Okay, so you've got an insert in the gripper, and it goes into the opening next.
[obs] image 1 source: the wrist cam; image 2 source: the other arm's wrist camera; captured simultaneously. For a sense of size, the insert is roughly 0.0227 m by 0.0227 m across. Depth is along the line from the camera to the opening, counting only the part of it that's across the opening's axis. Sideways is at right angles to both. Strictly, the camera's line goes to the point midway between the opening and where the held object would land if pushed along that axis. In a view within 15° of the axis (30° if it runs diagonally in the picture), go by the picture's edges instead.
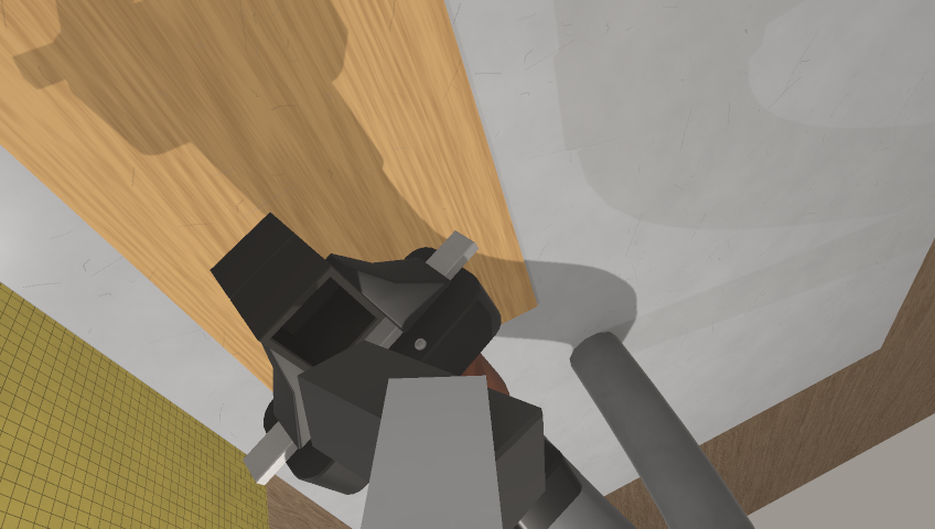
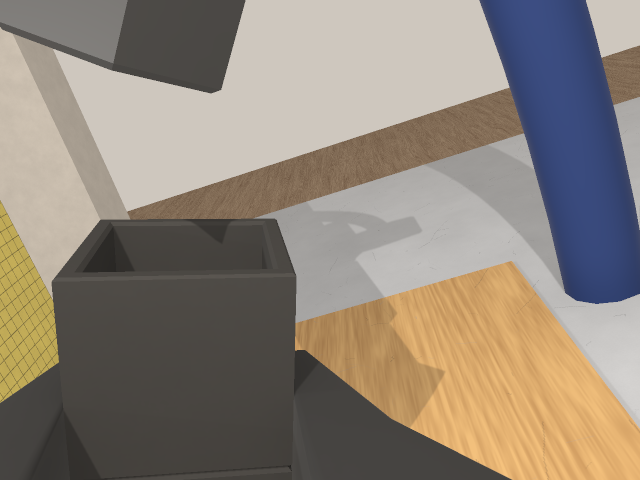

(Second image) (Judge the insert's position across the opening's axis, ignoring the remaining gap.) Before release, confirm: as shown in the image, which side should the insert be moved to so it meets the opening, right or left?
Right
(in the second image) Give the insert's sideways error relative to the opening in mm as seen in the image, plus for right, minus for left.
-9 mm
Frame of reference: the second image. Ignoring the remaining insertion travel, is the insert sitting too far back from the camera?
Yes.
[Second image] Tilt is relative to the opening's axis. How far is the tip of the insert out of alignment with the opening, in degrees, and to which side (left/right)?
15.8 degrees, left
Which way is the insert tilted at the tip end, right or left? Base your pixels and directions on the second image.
Left
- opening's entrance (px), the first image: [327, 327]
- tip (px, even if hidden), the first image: [336, 390]
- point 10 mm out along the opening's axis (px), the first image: [340, 342]
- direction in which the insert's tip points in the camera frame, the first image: [-0.77, -0.16, 0.62]
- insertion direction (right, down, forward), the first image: [-0.61, -0.37, 0.70]
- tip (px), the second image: [113, 63]
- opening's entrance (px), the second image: [184, 242]
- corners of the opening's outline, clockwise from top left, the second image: [113, 222], [262, 221], [273, 267], [79, 271]
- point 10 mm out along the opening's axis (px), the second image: [182, 179]
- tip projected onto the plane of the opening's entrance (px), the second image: [123, 238]
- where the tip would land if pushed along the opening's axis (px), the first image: [301, 346]
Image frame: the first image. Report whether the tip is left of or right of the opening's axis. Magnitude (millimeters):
10 mm left
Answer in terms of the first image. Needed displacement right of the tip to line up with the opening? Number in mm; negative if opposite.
10
